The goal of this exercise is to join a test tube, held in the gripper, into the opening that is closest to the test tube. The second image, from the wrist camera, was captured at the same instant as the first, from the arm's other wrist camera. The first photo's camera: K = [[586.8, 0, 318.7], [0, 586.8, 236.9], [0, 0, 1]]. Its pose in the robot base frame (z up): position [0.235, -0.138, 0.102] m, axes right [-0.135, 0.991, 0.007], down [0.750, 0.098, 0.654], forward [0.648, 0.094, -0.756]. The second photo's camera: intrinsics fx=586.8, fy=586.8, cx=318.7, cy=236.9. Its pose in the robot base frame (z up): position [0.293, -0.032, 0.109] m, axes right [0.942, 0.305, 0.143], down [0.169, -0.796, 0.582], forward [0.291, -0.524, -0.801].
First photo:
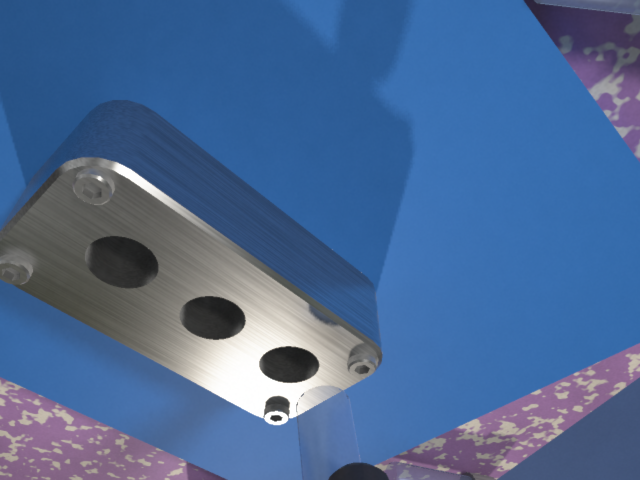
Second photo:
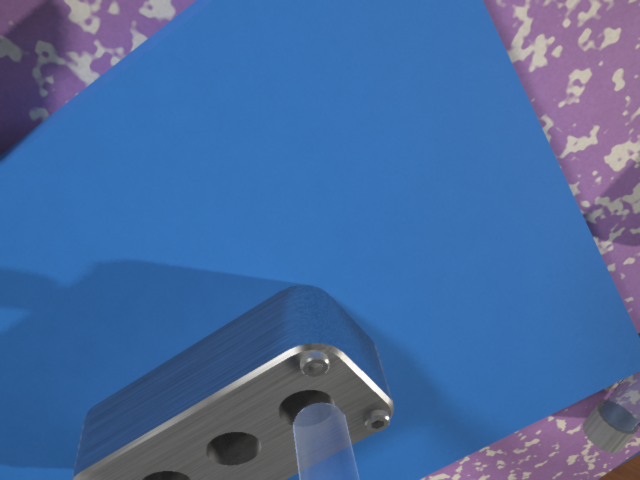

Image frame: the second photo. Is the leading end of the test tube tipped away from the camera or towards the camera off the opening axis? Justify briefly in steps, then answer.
If it were straight, the test tube would be seen about 54° from end-on
It's seen about 48° from end-on
Its rear end leans 54 - 48 = 6° towards the camera, so its leading end points away from the camera
=> away
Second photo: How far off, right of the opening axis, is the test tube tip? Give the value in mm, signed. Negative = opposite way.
+2.2
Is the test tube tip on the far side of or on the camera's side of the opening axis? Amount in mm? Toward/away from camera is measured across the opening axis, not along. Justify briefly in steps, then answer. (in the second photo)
The second photo: leading end at x=318, y=420, opening at x=306, y=408
The first photo: leading end at x=322, y=400, opening at x=289, y=365
Let g be the gap along the axis, d the offset away from the second photo's camera, and s the offset to the right in the second photo
s ≈ 2.2 mm
In the second photo it looks 2.6 mm out along the axis: 0.79 g + 0.61 d - 0.01 s = 2.6
In the first photo it looks 6.8 mm across the axis (right is positive): -0.95 d + 0.32 s = 6.8
Solving: g = 8.3 mm, d = -6.4 mm
=> camera's side, 6.4 mm
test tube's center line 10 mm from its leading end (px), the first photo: x=328, y=446
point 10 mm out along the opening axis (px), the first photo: x=287, y=407
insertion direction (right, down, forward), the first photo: [-0.01, -0.65, 0.76]
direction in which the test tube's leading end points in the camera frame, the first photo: [-0.11, -0.63, 0.77]
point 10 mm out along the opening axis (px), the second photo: x=312, y=448
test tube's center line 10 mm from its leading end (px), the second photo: x=326, y=460
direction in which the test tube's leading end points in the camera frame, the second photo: [-0.13, -0.49, 0.86]
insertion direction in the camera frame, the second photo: [-0.14, -0.58, 0.80]
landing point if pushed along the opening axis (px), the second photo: x=313, y=388
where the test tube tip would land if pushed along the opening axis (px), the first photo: x=322, y=366
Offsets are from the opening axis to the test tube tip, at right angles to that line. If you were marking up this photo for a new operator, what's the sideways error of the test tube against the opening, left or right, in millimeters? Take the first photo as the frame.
Right, 6.8 mm
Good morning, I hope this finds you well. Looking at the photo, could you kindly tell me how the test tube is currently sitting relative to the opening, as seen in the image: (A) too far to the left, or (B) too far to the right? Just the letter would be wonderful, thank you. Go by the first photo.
B
